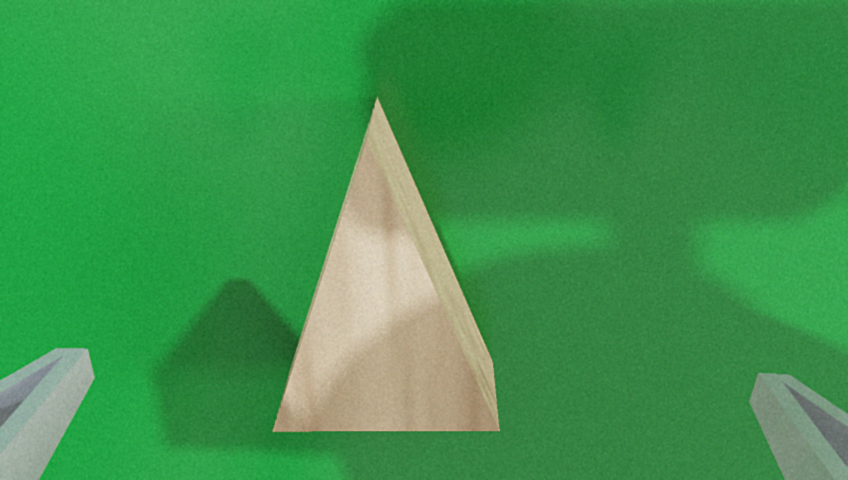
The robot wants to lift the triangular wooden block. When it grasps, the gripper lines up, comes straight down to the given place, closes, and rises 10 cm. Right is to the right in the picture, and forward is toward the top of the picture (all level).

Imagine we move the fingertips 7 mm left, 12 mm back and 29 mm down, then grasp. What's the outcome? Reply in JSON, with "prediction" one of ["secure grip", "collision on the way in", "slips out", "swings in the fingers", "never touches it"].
{"prediction": "secure grip"}

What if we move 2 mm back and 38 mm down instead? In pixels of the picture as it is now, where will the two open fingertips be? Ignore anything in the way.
(190, 227) and (664, 244)

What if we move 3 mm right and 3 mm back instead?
(124, 382) and (777, 406)

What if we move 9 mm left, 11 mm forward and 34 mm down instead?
(112, 164) and (628, 182)
